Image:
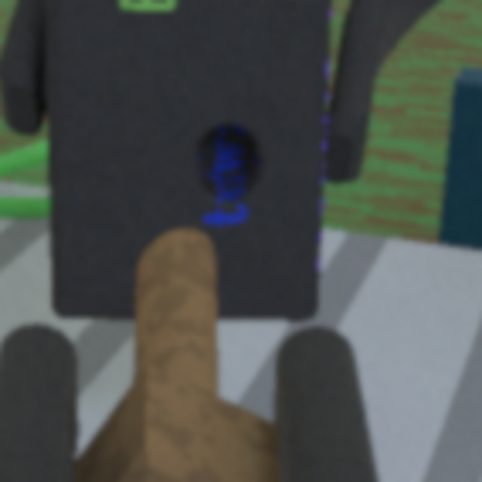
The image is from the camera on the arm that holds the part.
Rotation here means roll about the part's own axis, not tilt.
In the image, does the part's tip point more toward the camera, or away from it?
Away
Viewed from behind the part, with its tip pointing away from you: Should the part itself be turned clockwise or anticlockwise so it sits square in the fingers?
Anticlockwise
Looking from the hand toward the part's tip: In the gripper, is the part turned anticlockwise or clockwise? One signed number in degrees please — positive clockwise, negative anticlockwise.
+31
